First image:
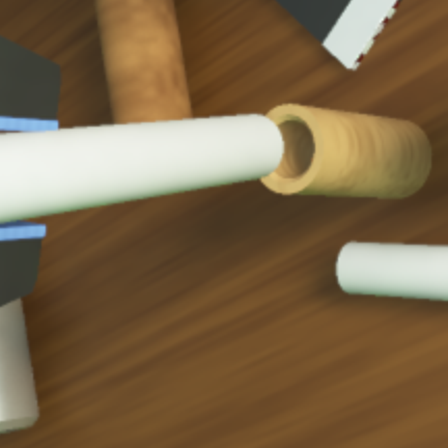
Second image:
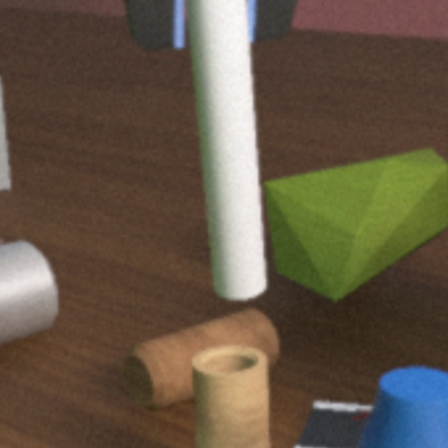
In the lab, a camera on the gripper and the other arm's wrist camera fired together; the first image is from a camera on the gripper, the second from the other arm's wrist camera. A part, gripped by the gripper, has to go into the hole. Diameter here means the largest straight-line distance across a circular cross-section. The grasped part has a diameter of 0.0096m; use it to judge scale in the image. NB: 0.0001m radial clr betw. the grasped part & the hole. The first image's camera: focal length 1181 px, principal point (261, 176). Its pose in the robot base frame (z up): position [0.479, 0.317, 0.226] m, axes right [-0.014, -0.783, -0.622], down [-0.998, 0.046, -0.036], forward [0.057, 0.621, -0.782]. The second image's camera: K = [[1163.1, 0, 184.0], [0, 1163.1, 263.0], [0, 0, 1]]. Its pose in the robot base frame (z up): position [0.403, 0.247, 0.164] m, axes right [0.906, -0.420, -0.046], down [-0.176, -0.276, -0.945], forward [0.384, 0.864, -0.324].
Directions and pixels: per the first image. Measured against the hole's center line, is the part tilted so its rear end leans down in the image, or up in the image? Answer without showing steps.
Down

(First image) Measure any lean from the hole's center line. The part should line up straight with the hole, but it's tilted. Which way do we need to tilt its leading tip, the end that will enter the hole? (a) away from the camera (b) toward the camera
b

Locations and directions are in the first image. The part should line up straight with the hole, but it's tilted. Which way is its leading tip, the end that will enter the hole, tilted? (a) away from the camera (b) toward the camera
a

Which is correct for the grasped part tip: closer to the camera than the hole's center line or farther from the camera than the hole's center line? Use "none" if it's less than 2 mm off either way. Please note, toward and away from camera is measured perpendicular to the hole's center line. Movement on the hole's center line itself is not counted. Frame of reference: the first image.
Closer

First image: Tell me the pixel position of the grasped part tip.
(254, 146)

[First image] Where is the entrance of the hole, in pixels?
(287, 148)

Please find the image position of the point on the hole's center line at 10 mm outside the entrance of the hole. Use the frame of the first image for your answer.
(248, 145)

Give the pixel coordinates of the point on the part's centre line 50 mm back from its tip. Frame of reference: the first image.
(32, 174)

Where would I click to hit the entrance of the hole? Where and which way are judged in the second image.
(229, 360)

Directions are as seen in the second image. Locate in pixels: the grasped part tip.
(240, 285)

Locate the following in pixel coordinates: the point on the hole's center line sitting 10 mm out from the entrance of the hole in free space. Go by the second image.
(227, 312)

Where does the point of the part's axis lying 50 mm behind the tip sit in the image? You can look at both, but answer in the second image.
(217, 23)

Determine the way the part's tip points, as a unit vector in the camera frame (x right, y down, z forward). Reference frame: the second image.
[0.10, 0.86, 0.50]

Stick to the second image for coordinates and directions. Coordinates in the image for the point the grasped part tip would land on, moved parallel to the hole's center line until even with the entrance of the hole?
(242, 375)

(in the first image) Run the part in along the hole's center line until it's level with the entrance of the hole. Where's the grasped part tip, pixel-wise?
(325, 152)
